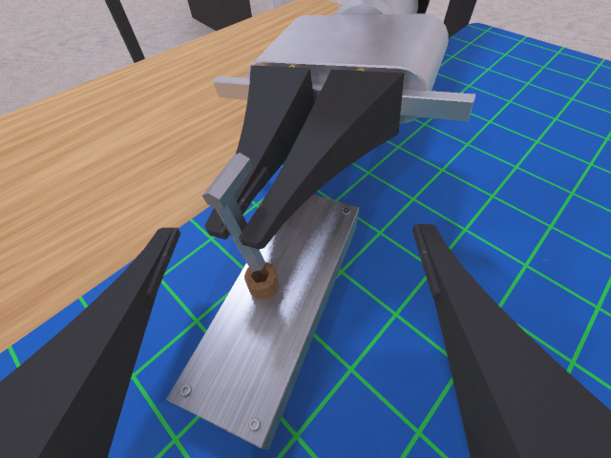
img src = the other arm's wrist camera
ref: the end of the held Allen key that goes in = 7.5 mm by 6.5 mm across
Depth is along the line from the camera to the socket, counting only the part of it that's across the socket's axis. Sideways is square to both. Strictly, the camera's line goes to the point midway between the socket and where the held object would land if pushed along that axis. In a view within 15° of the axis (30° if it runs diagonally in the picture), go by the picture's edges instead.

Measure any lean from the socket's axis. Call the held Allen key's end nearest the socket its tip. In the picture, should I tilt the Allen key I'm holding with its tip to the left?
Yes
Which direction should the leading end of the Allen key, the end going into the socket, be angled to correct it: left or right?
left
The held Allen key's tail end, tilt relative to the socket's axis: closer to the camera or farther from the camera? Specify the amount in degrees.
5° farther
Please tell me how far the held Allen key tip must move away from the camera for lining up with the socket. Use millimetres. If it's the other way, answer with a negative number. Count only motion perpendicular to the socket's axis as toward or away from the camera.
-1.9
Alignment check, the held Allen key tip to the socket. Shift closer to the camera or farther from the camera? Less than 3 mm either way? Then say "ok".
ok
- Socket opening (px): (260,274)
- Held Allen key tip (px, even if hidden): (257,264)
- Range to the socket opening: 13.6 cm
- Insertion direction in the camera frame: [0.03, 0.57, 0.82]
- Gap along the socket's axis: 5.6 mm
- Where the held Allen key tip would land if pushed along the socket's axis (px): (259,271)
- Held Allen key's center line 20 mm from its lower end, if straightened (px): (248,237)
